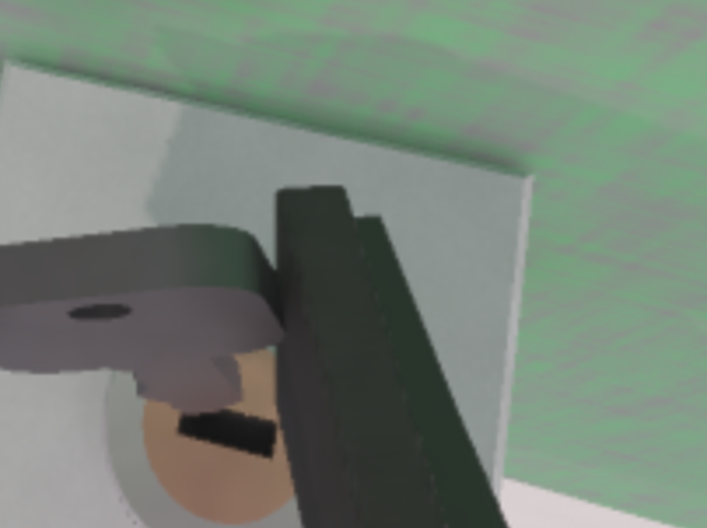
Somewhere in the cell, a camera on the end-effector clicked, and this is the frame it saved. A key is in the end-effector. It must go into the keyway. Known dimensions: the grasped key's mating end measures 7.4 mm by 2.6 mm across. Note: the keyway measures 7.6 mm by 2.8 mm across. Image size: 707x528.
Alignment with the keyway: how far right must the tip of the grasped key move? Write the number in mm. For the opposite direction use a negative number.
+1.8
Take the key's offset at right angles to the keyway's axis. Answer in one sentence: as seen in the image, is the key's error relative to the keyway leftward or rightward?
Its error is leftward.
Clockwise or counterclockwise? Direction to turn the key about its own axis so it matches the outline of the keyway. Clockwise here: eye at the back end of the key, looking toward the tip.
Clockwise
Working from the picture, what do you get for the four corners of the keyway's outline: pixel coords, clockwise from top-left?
(183,397), (279,422), (272,460), (176,434)
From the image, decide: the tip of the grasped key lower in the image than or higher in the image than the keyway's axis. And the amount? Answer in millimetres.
1.3 mm higher
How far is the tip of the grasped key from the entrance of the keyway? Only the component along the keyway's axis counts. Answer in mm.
Can't tell exactly from nearly end-on: about 0 to 11 mm. A look from the side would settle it.
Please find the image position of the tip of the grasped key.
(199,394)
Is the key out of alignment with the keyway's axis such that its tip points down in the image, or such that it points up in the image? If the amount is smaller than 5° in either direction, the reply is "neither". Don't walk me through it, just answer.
neither
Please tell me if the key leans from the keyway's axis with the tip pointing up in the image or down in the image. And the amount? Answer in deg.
1.4° down
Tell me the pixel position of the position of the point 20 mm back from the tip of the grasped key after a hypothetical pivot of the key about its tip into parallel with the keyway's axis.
(185,345)
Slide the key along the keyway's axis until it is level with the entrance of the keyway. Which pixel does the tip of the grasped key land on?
(203,410)
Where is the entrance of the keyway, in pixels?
(227,428)
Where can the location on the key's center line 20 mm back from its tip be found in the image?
(149,339)
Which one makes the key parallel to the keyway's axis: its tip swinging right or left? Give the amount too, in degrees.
6.9° left
